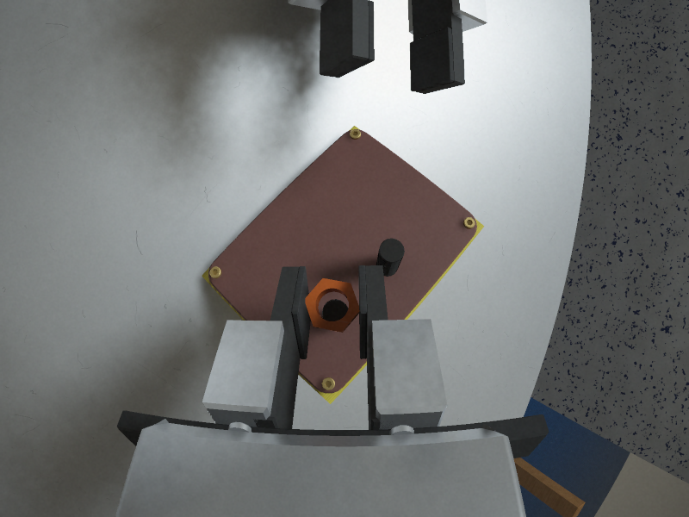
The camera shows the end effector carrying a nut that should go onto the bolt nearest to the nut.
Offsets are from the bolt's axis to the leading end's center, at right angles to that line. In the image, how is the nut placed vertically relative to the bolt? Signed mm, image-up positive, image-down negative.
+0.8 mm
